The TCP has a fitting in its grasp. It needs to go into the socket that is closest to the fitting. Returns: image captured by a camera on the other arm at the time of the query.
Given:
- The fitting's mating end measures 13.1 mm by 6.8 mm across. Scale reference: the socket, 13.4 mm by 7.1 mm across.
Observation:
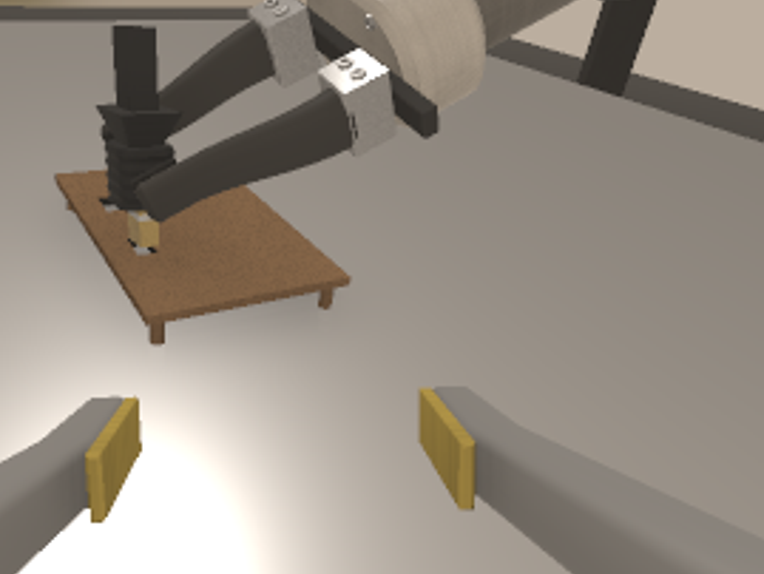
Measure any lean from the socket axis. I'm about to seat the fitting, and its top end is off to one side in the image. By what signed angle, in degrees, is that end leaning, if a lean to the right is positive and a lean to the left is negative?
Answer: -2°

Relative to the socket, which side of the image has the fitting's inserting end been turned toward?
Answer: Right

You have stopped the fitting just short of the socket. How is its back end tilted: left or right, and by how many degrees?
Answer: Left, 2°

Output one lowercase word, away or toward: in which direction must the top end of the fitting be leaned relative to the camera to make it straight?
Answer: toward
